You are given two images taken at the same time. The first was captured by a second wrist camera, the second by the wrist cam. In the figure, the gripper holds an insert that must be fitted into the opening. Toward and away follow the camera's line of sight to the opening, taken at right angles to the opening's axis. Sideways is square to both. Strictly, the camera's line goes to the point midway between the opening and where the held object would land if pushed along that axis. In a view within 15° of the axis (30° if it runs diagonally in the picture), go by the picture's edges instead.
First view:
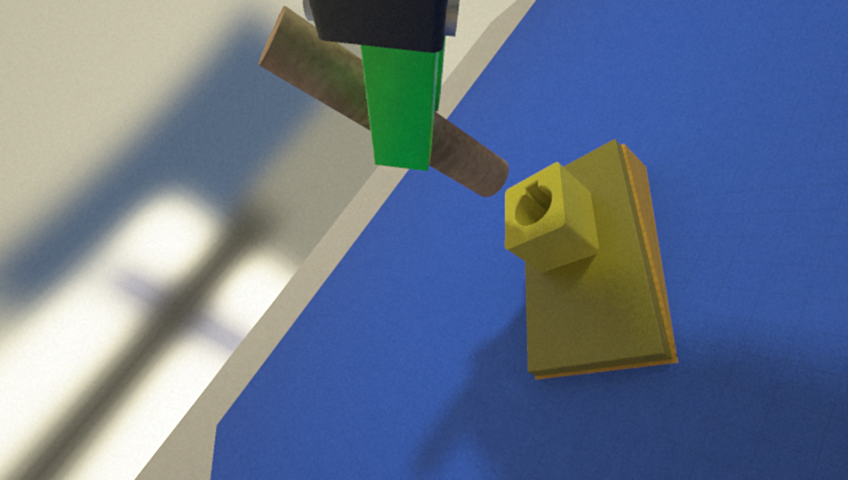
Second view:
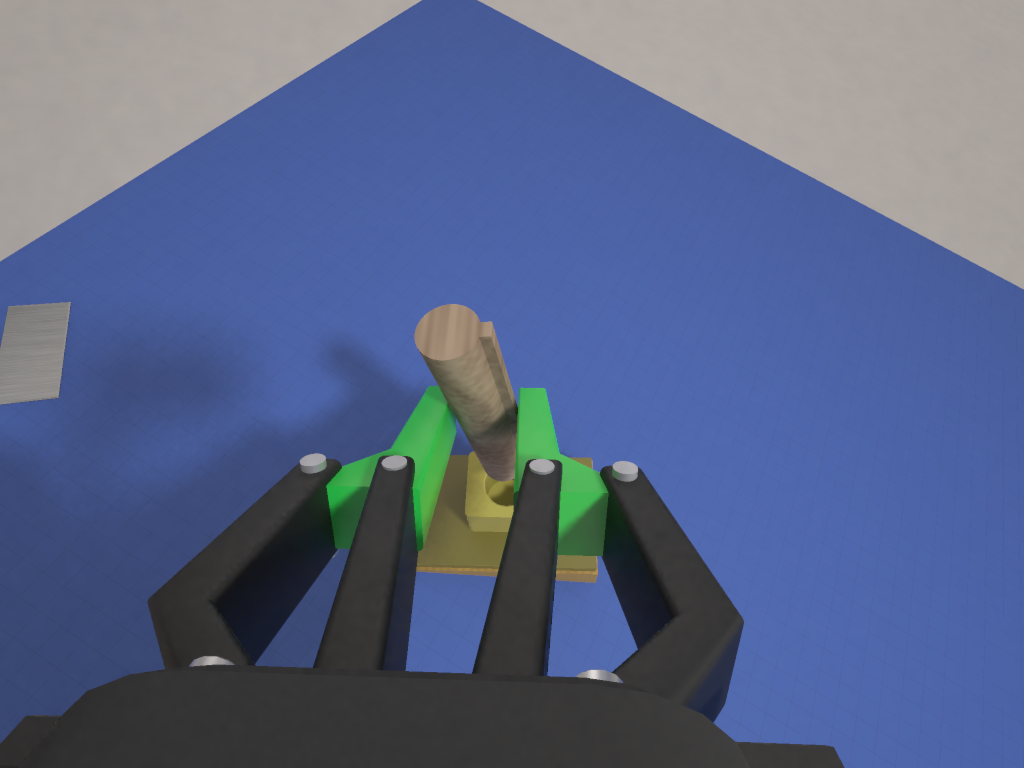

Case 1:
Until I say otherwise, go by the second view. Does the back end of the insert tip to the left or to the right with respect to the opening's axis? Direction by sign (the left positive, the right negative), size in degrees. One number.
7

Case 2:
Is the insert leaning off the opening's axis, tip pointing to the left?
no

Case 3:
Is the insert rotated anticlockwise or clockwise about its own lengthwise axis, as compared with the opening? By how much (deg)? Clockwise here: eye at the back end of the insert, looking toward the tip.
0°

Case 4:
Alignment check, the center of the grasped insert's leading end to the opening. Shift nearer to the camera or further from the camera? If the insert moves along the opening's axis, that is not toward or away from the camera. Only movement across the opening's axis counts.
nearer

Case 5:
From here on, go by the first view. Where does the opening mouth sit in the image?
(531, 205)

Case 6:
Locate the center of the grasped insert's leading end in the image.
(492, 177)

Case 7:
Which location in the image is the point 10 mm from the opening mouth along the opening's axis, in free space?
(513, 191)

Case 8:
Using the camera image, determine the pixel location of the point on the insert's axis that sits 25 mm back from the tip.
(434, 141)

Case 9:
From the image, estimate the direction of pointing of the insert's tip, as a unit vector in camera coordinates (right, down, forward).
[0.76, 0.33, 0.56]

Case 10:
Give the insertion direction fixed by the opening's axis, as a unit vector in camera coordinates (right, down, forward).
[0.75, 0.44, 0.49]

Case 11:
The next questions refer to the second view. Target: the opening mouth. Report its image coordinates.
(506, 483)

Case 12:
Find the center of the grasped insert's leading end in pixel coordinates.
(503, 460)

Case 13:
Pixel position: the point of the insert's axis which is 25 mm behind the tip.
(489, 428)

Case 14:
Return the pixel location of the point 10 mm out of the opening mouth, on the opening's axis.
(506, 473)

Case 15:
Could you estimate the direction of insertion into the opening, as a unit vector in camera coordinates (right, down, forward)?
[0.01, 0.49, 0.87]

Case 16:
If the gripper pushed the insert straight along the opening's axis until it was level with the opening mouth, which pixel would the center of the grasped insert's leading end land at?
(505, 481)

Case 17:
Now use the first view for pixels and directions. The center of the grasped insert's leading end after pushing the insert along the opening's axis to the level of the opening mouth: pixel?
(529, 207)
